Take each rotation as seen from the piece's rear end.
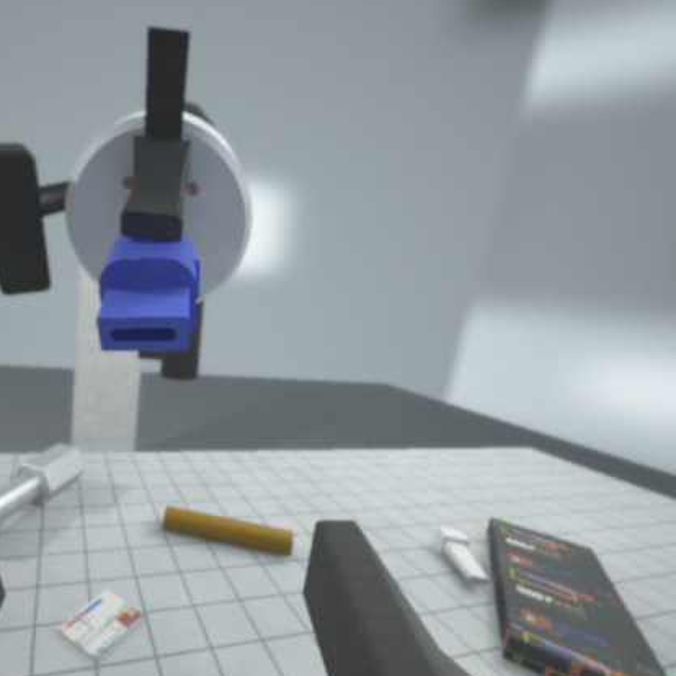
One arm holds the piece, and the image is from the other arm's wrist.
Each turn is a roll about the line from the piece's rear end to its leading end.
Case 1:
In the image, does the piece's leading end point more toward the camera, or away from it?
toward
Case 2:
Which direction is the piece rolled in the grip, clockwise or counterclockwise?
clockwise
